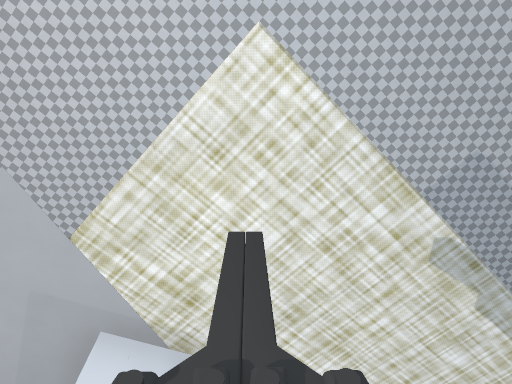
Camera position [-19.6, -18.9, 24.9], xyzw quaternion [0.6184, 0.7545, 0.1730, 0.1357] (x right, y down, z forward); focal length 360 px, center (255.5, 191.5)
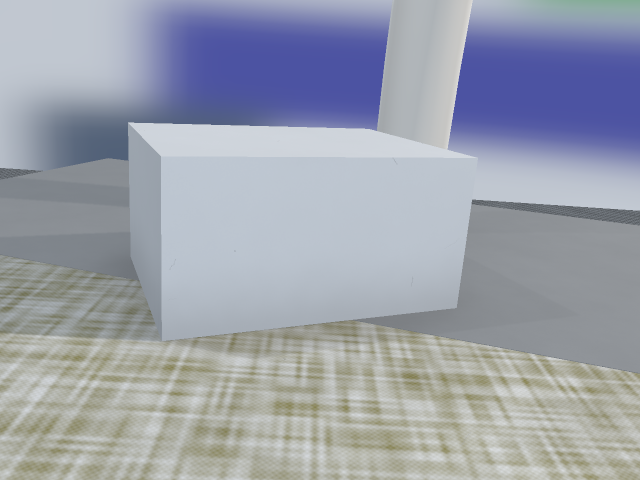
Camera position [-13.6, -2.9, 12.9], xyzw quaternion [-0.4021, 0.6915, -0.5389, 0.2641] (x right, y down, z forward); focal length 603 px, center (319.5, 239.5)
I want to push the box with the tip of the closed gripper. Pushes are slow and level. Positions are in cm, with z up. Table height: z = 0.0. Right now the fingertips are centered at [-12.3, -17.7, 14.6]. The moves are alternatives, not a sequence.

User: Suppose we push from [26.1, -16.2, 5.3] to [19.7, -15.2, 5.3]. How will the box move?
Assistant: It slides, and turns counterclockwise by about 20° (seen from above).

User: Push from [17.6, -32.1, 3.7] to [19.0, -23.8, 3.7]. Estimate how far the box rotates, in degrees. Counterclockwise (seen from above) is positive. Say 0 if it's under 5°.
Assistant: 20

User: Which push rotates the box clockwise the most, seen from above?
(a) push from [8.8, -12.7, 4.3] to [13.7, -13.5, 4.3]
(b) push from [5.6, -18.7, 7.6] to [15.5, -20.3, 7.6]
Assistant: (a)
